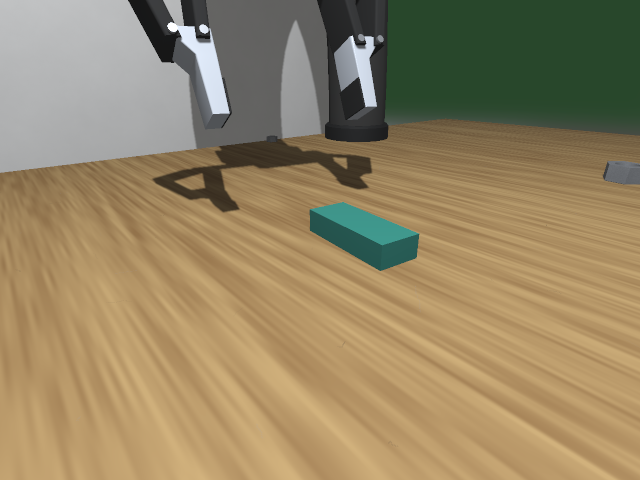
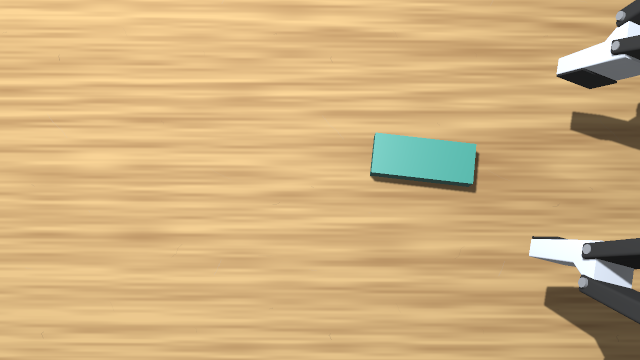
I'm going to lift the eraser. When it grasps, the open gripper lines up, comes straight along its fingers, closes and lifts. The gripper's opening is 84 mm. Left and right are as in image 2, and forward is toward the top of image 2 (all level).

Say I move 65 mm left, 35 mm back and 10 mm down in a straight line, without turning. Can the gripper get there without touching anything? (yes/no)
yes
